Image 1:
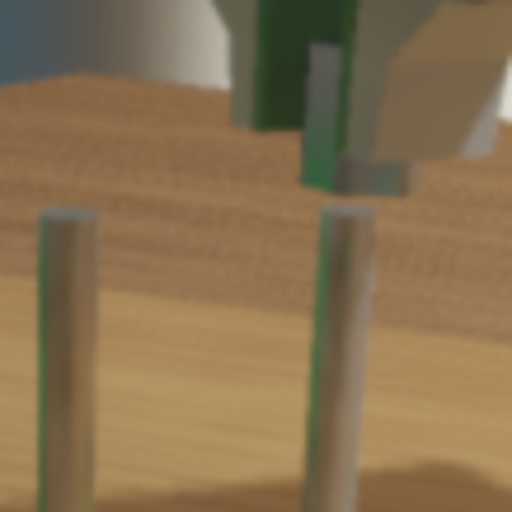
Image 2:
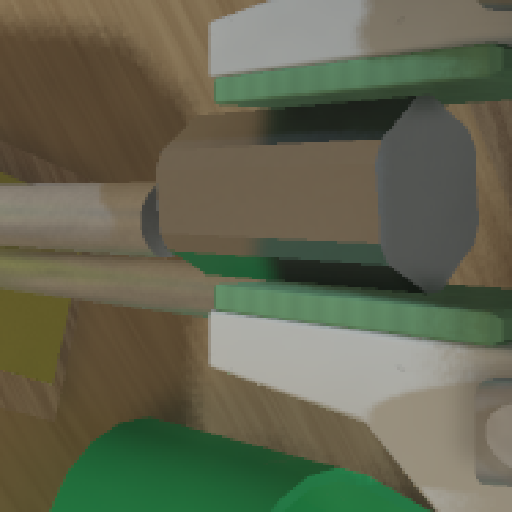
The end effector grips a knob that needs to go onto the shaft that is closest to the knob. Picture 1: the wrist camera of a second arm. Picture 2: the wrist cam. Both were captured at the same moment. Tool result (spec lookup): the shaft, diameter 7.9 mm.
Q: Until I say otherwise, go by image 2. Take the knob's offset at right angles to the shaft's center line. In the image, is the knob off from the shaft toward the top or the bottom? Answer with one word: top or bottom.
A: top
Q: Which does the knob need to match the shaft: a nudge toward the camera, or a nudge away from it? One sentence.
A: It needs a nudge toward the camera.
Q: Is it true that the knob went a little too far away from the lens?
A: Yes
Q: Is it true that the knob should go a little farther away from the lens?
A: No
